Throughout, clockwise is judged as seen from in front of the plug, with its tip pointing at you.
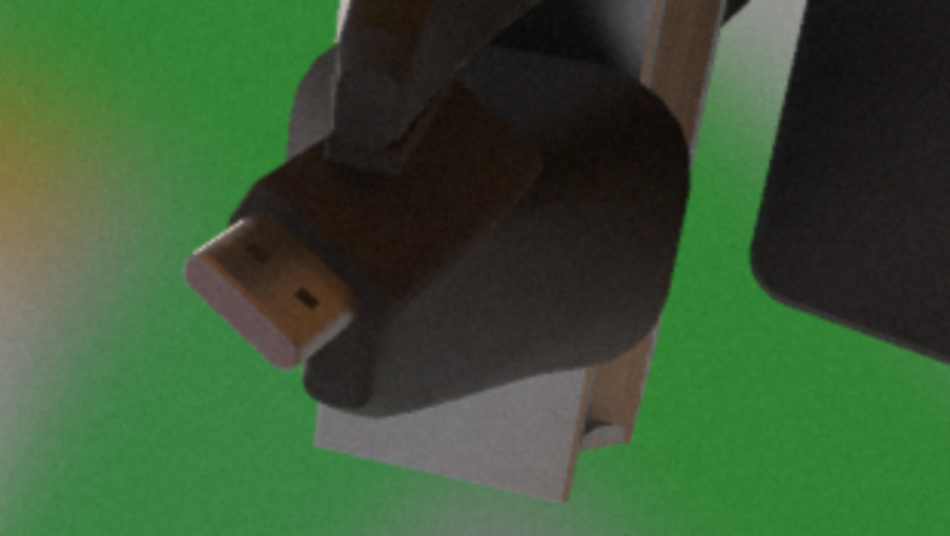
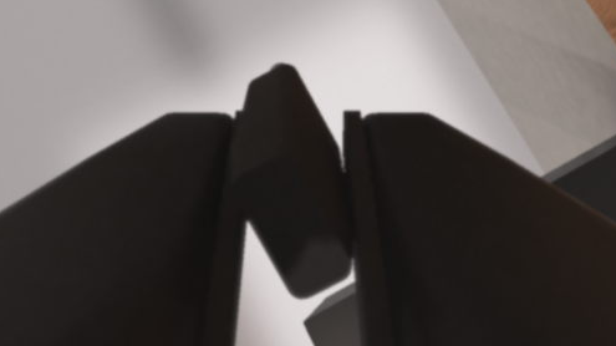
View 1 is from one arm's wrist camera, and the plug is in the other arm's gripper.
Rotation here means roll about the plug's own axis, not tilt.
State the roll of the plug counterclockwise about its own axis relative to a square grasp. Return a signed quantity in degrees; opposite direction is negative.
-28.3
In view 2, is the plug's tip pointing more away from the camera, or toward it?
away
